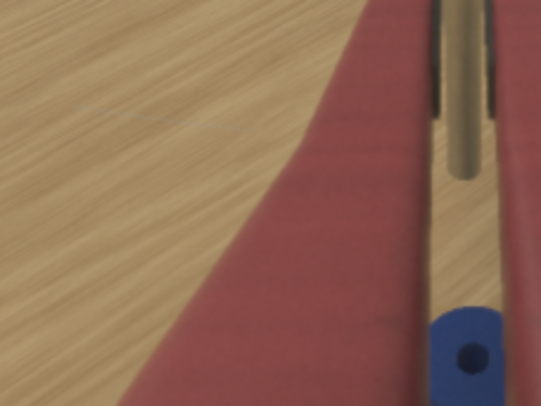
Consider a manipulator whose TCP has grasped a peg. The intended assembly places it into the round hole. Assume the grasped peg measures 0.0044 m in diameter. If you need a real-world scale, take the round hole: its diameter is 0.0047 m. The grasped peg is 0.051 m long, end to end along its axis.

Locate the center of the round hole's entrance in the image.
(473, 357)
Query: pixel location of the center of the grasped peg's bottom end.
(464, 167)
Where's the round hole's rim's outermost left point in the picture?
(456, 358)
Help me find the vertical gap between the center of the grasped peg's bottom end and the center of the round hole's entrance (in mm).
31.5 mm
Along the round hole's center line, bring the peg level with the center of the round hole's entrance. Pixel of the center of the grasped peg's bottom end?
(469, 313)
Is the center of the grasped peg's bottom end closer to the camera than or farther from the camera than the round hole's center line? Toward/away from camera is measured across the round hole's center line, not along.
Farther
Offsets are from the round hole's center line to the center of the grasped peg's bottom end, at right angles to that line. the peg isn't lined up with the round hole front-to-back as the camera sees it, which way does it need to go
forward, toward the camera
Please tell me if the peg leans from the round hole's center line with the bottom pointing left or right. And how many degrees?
Left, 1 degree
